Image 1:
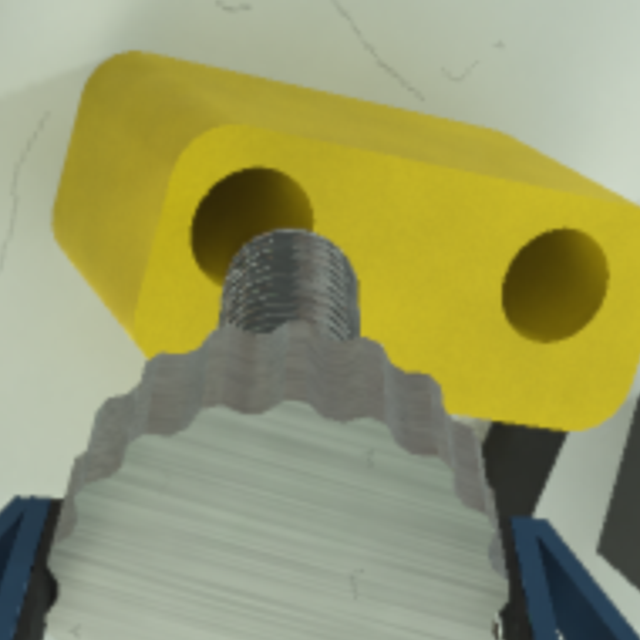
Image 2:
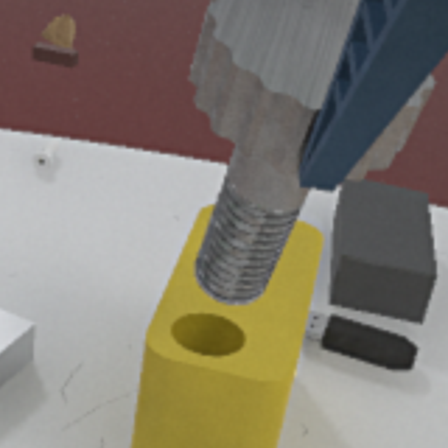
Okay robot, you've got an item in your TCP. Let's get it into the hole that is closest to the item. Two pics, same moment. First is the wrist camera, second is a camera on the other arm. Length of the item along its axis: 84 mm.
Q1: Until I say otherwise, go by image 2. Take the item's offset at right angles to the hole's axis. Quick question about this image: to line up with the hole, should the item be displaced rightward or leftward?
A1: It should be displaced leftward.
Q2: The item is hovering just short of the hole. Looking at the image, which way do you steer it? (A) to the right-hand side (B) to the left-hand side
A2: B
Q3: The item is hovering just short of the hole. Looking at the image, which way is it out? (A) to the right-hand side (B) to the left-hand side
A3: A
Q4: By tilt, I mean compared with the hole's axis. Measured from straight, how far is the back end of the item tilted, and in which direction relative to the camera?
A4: 20°, toward the camera
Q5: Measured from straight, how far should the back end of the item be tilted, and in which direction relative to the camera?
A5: 20°, away from the camera
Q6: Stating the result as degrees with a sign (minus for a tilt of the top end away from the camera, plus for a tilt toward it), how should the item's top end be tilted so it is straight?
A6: -20°
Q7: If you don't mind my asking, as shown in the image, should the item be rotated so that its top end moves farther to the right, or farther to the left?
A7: Its top end should move 7° farther to the left.
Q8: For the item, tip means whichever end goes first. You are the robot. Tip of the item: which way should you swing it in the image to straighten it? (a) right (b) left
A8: a
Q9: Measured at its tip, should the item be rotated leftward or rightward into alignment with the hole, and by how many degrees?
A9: Rightward, 7°
